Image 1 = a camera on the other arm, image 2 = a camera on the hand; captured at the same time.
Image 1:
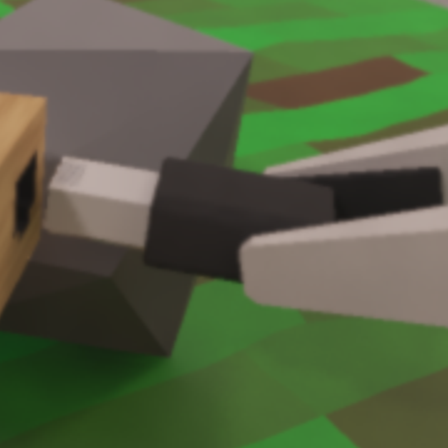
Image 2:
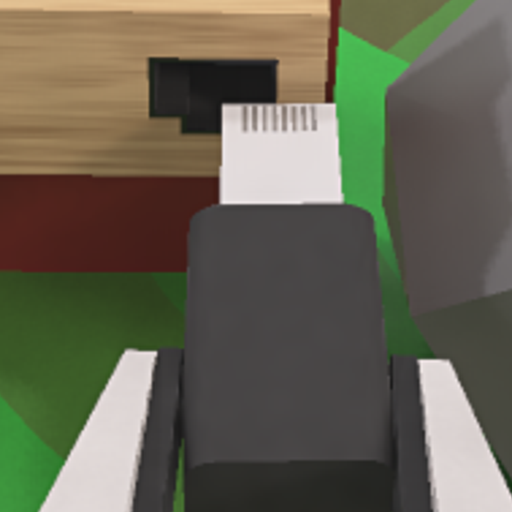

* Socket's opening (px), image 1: (25, 192)
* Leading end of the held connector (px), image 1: (53, 191)
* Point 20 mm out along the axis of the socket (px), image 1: (166, 211)
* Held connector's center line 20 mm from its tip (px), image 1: (187, 215)
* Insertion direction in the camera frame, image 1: [-0.97, -0.14, 0.22]
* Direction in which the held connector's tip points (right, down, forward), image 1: [-0.97, -0.18, 0.19]
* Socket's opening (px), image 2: (213, 89)
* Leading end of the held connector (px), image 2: (278, 125)
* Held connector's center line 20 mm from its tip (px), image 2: (282, 285)
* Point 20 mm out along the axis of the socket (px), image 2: (206, 237)
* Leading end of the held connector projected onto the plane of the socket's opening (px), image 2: (278, 107)
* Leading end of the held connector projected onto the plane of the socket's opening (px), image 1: (35, 189)
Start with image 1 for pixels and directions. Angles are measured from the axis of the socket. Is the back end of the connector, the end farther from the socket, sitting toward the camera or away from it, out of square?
Away from it
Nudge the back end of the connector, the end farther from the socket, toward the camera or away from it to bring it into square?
Toward the camera
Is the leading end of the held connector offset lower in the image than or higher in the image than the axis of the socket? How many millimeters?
1 mm higher
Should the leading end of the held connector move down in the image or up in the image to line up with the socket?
Down
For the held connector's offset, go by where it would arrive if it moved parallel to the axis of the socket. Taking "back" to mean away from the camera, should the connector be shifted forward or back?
forward
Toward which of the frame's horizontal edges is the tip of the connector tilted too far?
Toward the top edge
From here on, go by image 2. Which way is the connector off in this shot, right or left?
It's off to the right.
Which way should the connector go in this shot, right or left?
It should go left.
